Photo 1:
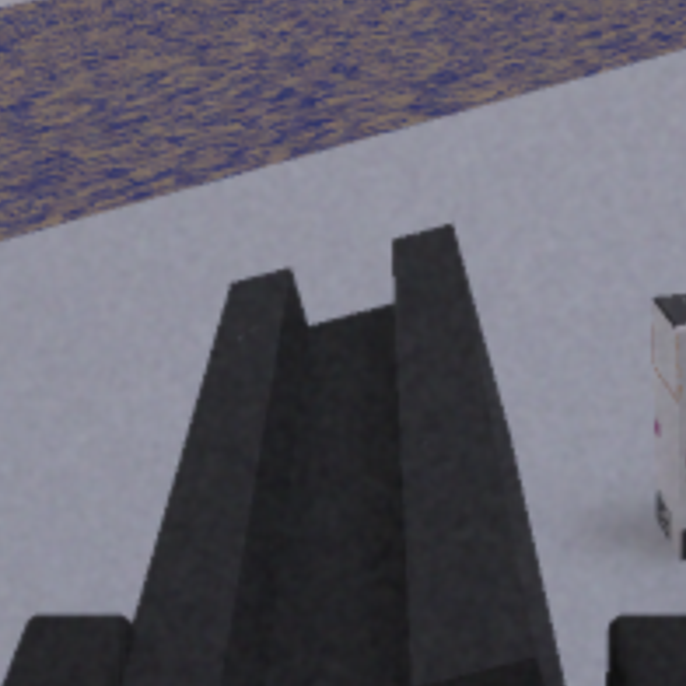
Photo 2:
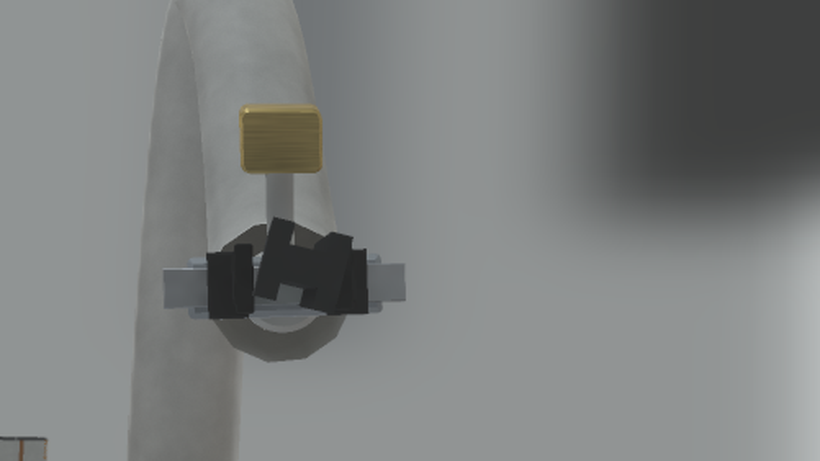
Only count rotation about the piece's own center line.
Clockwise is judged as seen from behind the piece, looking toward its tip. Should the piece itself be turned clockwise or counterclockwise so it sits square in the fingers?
Clockwise

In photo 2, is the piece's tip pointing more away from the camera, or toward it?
Toward
